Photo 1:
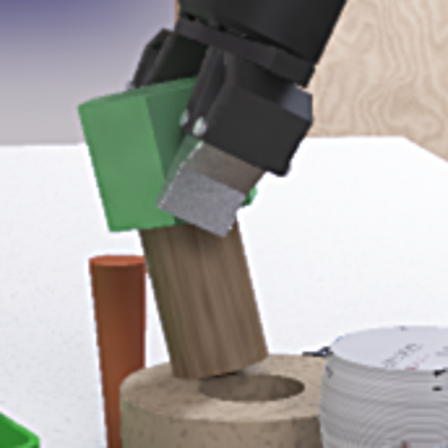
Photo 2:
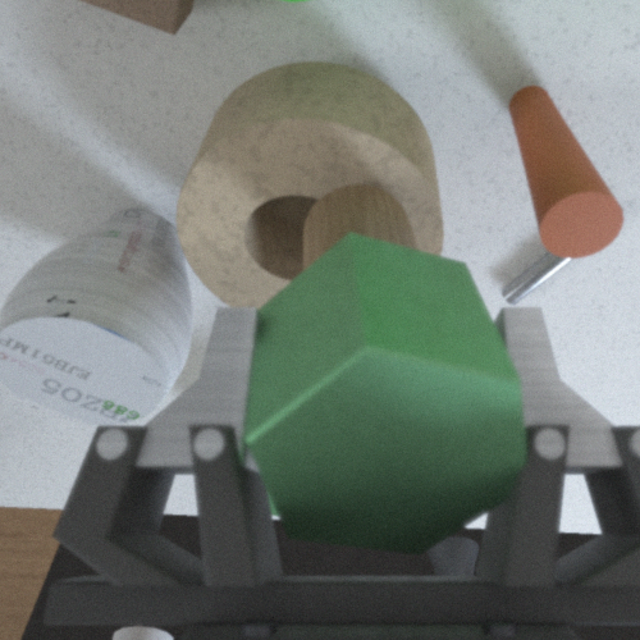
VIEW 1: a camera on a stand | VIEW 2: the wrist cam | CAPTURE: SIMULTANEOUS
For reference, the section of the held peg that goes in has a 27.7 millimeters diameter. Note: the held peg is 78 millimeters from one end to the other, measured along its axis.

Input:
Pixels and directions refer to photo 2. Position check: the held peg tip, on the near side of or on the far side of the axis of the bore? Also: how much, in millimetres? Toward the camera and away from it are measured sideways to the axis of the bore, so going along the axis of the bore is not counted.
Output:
near side, 6.6 mm
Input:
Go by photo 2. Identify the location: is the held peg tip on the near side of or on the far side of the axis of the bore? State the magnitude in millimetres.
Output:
near side, 6.6 mm
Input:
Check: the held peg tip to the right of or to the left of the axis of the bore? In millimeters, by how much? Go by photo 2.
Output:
right, 15.0 mm
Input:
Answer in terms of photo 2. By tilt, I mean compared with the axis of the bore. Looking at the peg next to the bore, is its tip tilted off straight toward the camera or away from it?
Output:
Its tip is tilted off away from the camera.
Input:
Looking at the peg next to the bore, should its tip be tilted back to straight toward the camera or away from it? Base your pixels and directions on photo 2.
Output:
Its tip should be tilted back toward the camera.
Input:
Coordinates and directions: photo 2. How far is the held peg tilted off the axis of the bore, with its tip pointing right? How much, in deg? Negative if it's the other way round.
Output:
-5
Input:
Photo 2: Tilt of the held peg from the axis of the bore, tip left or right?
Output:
left
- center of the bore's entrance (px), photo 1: (252, 387)
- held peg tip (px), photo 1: (221, 364)
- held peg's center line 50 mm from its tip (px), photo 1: (179, 189)
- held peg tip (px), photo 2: (357, 234)
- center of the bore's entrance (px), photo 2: (299, 241)
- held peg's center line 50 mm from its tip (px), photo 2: (377, 353)
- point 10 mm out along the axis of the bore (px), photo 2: (295, 265)
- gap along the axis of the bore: 3.0 mm
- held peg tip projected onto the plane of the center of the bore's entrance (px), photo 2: (357, 227)
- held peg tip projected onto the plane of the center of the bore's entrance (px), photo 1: (221, 374)
